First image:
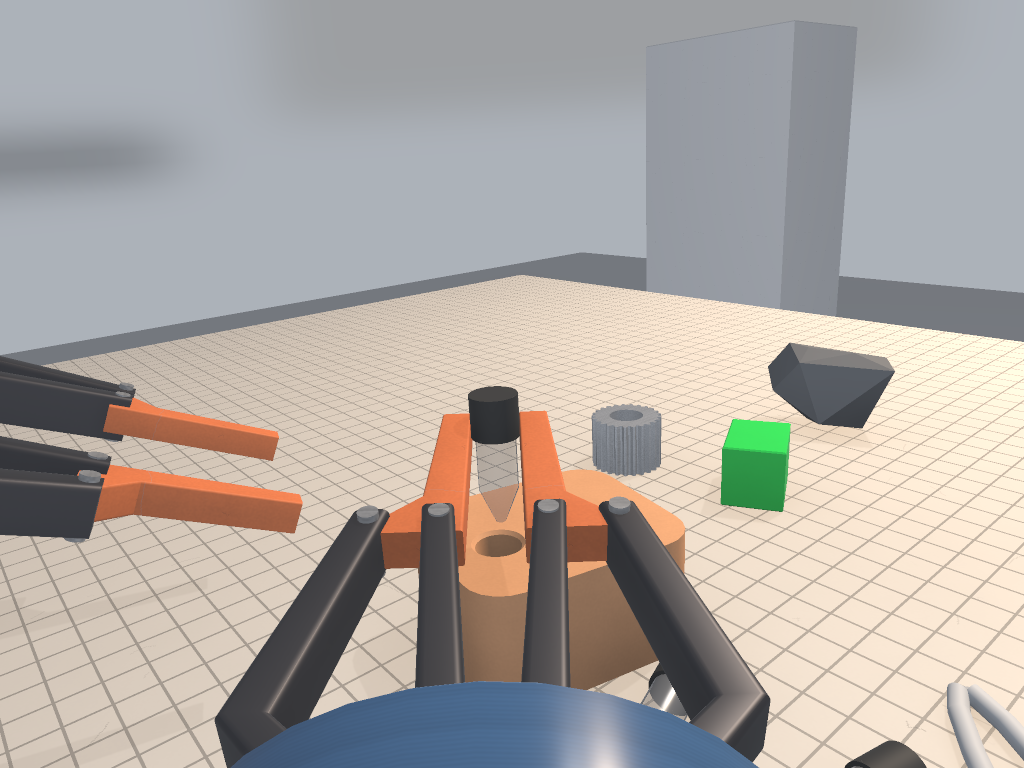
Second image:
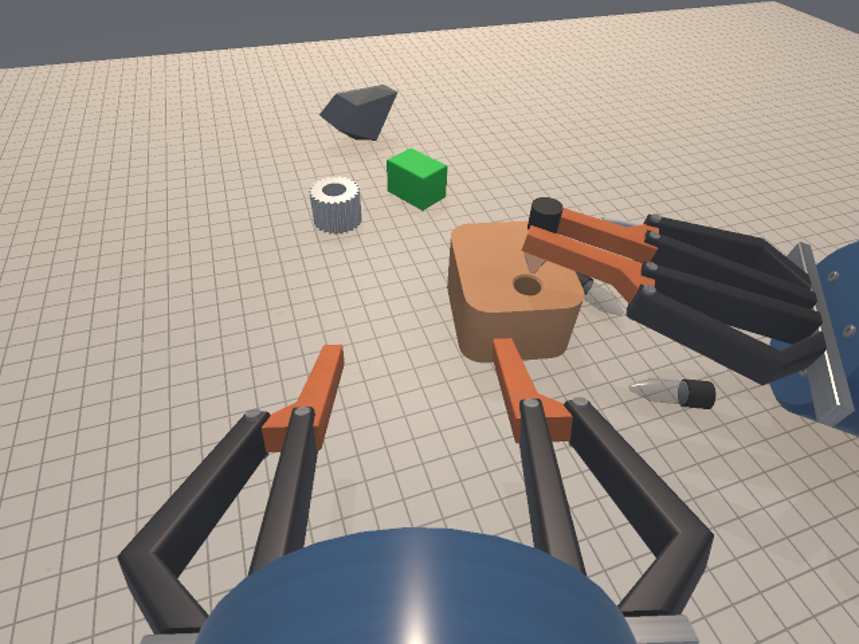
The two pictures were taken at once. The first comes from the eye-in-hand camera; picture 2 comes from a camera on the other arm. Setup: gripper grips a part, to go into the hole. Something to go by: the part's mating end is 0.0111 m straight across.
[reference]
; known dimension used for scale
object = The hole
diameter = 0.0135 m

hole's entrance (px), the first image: (498, 542)
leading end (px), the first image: (501, 520)
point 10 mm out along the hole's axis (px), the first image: (496, 511)
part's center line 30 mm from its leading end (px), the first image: (494, 419)
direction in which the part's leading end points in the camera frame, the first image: [0.05, 0.95, 0.30]
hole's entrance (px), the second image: (527, 284)
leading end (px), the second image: (532, 271)
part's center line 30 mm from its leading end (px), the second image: (544, 220)
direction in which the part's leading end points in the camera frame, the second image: [-0.03, 0.69, 0.72]
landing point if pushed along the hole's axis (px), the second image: (529, 283)
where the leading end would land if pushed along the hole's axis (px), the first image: (502, 543)
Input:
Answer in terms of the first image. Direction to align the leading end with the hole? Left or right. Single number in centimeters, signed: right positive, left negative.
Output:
-0.12
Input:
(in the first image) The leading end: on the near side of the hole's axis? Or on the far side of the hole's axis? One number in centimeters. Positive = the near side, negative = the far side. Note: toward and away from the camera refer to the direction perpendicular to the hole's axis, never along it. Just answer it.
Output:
0.07
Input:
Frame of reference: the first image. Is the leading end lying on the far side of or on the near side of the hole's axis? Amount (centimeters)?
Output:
near side, 0.07 cm
